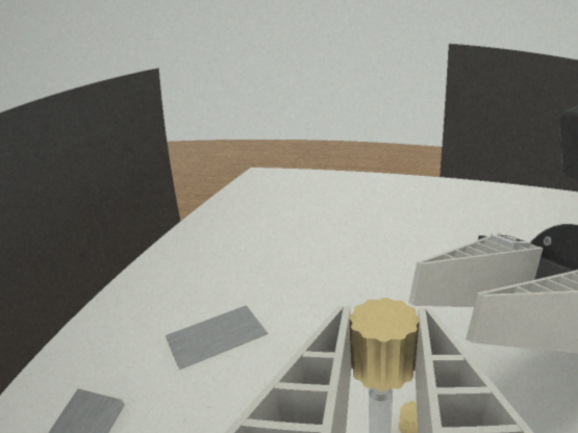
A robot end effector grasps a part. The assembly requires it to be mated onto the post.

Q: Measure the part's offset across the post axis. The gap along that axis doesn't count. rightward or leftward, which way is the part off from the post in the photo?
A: rightward
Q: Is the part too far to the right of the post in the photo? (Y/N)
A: Y
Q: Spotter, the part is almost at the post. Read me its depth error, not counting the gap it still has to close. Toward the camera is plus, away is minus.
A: +4 mm
